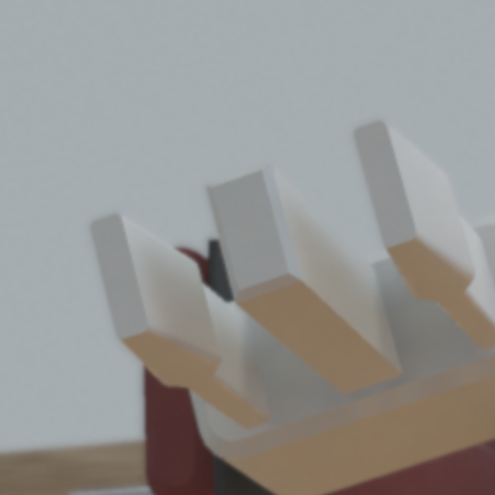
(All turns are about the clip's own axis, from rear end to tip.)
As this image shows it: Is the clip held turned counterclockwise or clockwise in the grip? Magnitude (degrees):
14 deg counterclockwise
